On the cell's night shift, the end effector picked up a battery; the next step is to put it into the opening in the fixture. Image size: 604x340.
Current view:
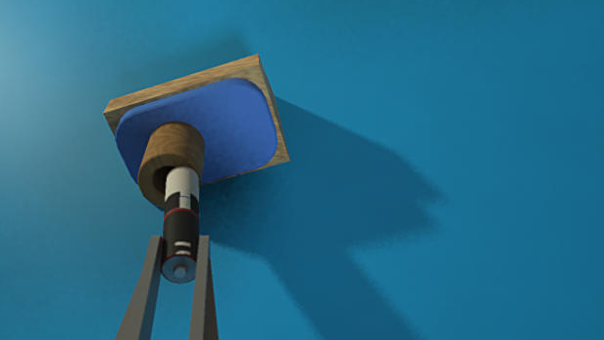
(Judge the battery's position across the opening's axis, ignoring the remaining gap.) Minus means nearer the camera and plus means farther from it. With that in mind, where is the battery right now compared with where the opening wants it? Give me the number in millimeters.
-2.3 mm

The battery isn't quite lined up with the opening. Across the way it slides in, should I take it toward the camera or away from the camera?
away

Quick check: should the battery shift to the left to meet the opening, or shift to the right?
It should shift to the left.

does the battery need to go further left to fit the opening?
yes

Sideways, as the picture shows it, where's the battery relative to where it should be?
Too far right

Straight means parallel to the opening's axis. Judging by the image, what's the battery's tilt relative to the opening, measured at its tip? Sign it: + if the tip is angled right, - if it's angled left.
-5°

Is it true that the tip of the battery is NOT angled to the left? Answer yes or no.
no

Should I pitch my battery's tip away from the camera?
Yes.
